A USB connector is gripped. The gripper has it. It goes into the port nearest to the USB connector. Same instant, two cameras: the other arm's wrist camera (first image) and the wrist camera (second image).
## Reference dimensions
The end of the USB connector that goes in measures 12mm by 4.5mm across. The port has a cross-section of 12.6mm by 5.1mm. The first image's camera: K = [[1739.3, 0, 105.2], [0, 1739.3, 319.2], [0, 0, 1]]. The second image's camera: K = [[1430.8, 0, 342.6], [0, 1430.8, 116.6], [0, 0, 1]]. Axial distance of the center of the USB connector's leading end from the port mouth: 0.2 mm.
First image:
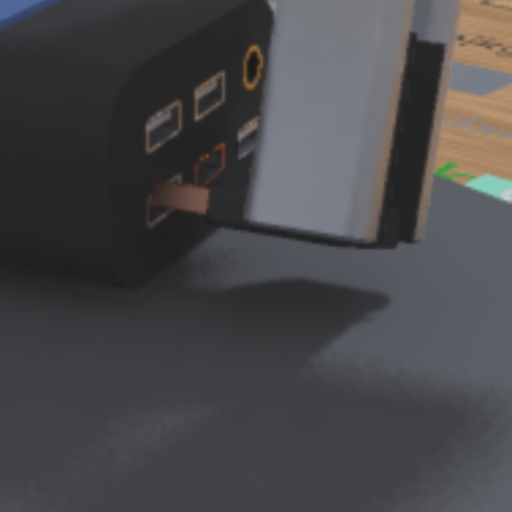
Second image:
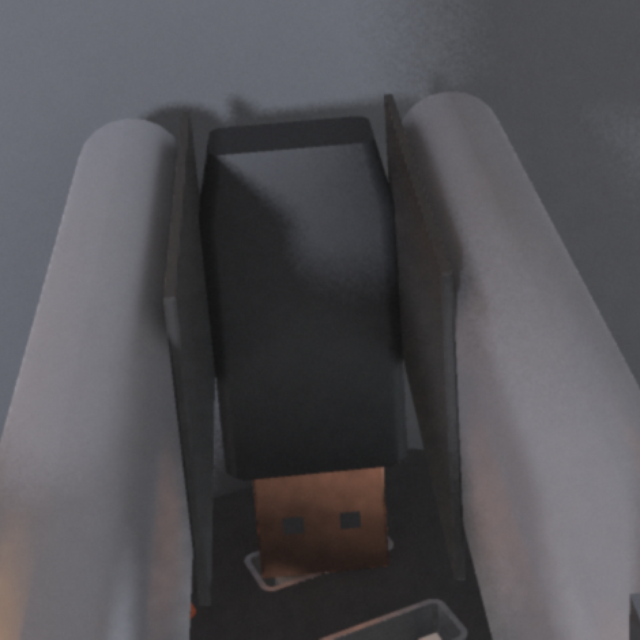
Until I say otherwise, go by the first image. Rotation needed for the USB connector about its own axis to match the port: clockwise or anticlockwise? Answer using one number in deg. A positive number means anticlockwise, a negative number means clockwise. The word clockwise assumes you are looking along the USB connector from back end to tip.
+20.7

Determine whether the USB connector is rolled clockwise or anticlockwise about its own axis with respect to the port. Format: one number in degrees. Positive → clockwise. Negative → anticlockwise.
+20.7

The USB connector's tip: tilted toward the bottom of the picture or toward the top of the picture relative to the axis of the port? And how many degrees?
0.0 degrees

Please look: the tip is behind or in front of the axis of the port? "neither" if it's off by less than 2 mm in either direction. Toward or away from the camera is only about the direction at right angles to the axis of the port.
neither
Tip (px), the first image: (164, 193)
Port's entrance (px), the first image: (164, 200)
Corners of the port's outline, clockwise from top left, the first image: (148, 198), (179, 176), (179, 202), (149, 225)
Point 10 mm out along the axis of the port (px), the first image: (213, 208)
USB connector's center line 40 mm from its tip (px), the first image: (371, 227)
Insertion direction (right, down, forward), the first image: [-0.88, -0.18, 0.44]
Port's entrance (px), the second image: (319, 552)
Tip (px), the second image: (324, 559)
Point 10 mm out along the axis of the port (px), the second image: (311, 463)
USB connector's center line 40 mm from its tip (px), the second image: (292, 169)
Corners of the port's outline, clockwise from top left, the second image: (248, 558), (366, 518), (390, 546), (268, 588)
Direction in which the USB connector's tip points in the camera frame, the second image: [0.06, 0.94, 0.34]
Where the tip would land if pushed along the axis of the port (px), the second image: (324, 560)
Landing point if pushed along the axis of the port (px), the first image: (164, 193)
